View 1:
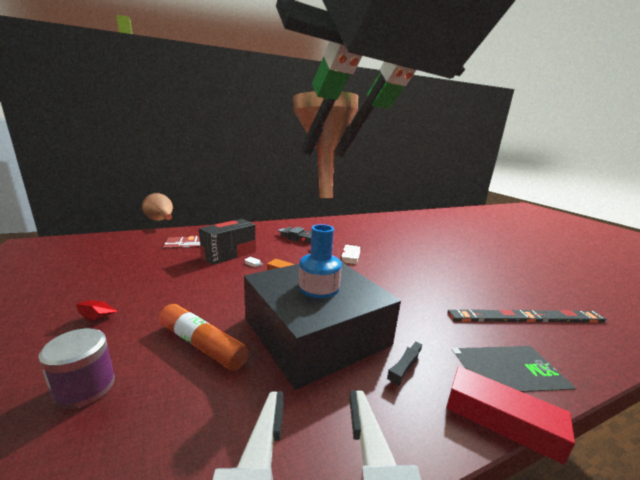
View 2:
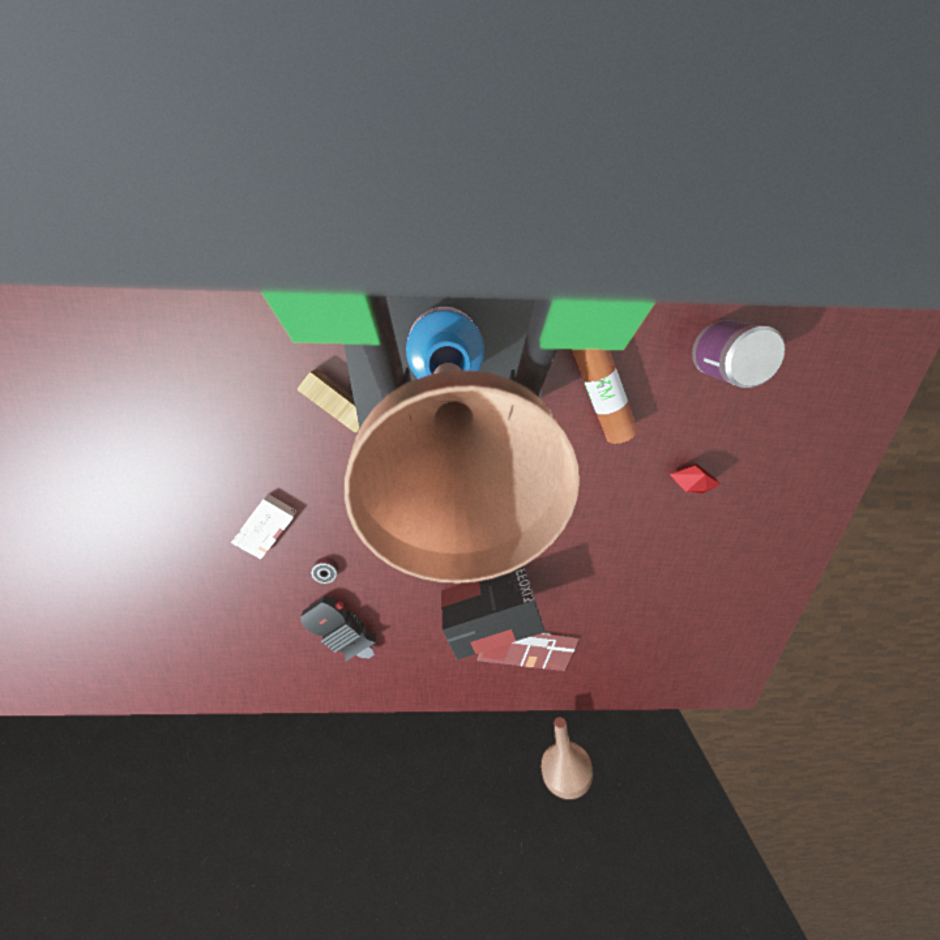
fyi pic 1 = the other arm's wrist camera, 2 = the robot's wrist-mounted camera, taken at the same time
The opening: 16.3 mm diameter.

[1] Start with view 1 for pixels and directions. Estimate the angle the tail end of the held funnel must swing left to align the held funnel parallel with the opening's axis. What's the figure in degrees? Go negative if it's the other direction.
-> -4
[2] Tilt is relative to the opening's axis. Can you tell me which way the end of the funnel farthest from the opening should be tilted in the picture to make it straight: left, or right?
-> Right
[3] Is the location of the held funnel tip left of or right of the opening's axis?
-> Right
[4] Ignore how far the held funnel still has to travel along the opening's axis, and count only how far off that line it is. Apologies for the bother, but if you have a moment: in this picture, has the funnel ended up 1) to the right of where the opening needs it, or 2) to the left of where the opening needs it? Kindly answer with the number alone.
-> 1
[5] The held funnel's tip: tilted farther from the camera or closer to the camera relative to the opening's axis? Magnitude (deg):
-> 5 degrees closer
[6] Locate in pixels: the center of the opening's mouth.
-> (322, 227)
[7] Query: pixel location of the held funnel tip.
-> (325, 197)
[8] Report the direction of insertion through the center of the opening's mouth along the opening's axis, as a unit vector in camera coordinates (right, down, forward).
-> [-0.06, 0.93, 0.36]
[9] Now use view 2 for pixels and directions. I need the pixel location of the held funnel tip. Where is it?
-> (448, 377)
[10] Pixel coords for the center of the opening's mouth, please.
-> (447, 365)
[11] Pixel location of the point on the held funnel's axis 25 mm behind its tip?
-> (451, 402)
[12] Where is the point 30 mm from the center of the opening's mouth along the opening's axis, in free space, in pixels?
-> (449, 380)
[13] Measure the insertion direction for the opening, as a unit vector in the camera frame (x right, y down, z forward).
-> [-0.08, -0.41, 0.91]
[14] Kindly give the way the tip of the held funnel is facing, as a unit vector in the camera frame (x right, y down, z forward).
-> [-0.10, -0.52, 0.85]
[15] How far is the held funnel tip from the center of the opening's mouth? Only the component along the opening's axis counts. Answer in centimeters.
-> 2.8 cm
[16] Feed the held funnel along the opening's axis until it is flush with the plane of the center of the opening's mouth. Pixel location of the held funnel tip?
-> (446, 362)
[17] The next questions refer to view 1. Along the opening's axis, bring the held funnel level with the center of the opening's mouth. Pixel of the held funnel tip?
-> (323, 228)
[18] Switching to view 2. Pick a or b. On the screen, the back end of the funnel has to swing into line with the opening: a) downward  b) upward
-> b
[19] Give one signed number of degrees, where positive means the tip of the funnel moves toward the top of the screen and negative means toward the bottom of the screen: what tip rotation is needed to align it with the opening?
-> -7
